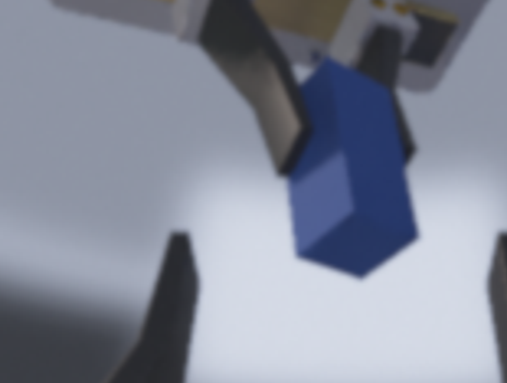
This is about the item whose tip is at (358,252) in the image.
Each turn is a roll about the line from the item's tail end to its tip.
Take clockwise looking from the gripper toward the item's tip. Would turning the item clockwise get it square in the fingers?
yes

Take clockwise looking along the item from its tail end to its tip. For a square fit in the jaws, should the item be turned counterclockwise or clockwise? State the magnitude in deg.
14 degrees clockwise

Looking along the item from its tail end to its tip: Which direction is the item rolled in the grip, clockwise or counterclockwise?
counterclockwise
